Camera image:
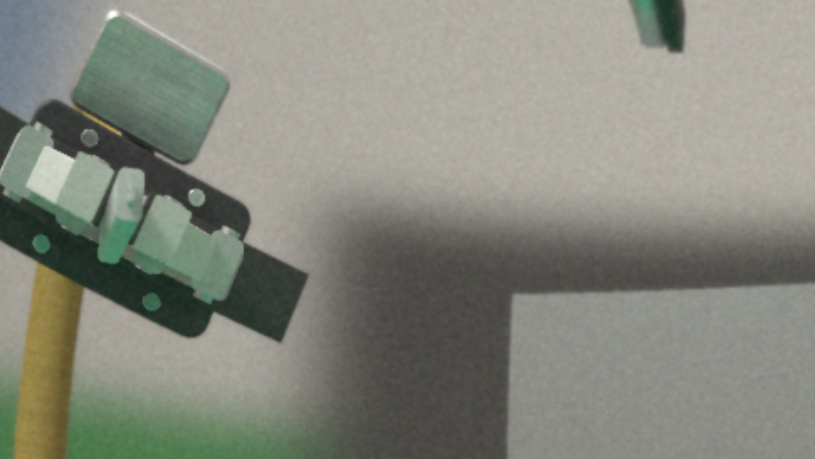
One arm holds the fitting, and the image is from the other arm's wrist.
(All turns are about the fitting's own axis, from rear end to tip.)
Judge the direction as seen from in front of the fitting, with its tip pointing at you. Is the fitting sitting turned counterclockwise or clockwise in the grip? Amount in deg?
21 degrees counterclockwise
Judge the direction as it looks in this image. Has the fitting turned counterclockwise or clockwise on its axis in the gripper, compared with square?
counterclockwise
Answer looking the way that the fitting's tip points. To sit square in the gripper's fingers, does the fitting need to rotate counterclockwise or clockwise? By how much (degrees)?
21 degrees counterclockwise
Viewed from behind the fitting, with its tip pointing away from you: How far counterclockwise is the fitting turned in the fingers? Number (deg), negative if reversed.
-21
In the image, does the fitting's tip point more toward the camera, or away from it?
toward
